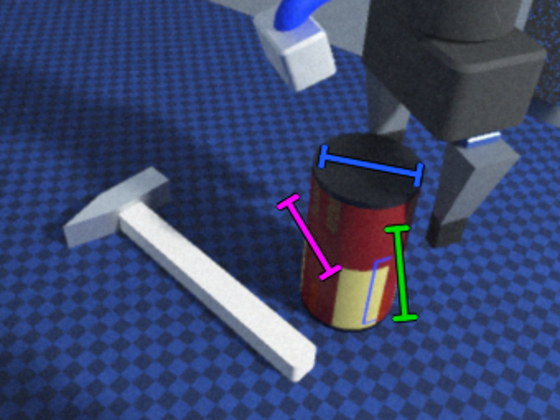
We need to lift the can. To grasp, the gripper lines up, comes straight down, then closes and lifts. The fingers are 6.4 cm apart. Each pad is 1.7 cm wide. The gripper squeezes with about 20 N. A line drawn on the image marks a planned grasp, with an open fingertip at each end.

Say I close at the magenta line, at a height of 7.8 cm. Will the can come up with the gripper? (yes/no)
no
